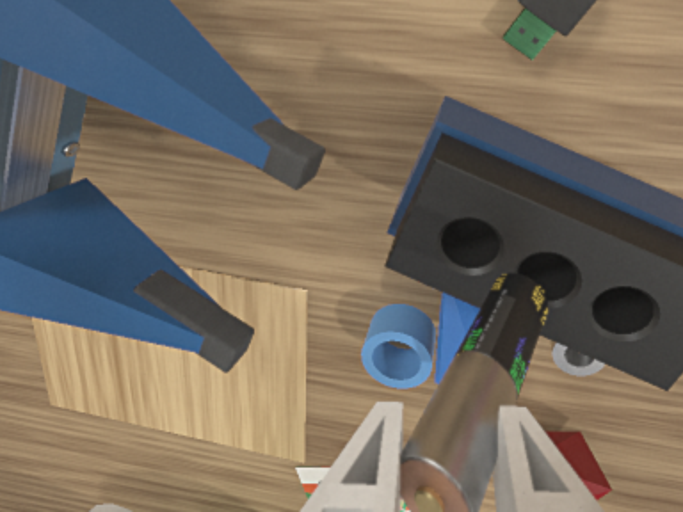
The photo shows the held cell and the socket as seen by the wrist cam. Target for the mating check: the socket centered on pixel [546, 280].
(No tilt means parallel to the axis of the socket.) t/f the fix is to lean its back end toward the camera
false
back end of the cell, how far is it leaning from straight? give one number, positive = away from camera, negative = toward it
-6°
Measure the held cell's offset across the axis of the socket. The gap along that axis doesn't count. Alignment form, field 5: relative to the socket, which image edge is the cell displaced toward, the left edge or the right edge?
Left edge
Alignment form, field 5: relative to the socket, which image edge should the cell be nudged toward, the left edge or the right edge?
Right edge
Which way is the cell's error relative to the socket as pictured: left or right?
Left
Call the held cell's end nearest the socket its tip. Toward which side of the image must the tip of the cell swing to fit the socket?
Left
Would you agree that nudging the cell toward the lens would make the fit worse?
Yes
